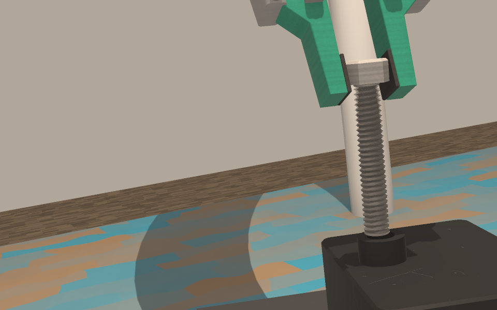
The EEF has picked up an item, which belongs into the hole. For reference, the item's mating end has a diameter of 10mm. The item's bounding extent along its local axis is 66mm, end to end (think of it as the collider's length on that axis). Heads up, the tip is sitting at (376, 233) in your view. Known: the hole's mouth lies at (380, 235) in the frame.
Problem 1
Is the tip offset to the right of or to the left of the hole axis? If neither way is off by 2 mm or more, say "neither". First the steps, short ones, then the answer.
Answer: Tip at (376, 233), hole at (380, 235)
Gap along the axis ≈ 0.2 mm
Pushed straight in, it lands at (377, 233)
Its miss has a component of 3.5 px left
Scale that way ≈ 2.67 px/mm
Offset = 3.5 / 2.67 = 1.3 mm
=> neither

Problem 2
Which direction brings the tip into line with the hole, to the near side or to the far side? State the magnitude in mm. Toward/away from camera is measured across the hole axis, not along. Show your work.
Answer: Tip at (376, 233), hole at (380, 235)
Gap along the axis ≈ 0.2 mm
Pushed straight in, it lands at (377, 233)
Its miss has a component of 1.8 px to the far side
Scale that way ≈ 0.72 px/mm
Offset = 1.8 / 0.72 = 2.5 mm
=> Near side, 2.5 mm

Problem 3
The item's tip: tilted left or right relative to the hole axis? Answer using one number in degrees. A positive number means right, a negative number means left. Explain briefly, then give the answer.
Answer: Tip at (376, 233)
50 mm back along its center line: (367, 103)
If it were straight, that would be at (365, 103)
The difference has a component of 2.4 px right
At about 2.73 px/mm, that's 2.4 / 2.73 = 0.9 mm
Its rear end leans asin(0.9 / 50) = 1° that way, so its tip points left
=> -1

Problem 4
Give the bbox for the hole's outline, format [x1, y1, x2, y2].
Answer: [366, 231, 395, 239]

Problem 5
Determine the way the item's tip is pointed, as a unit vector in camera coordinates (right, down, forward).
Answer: [0.10, 0.99, 0.14]

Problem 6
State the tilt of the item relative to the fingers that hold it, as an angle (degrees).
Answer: 23°

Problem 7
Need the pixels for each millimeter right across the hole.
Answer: 2.7

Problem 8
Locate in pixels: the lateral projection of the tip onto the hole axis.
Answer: (380, 234)
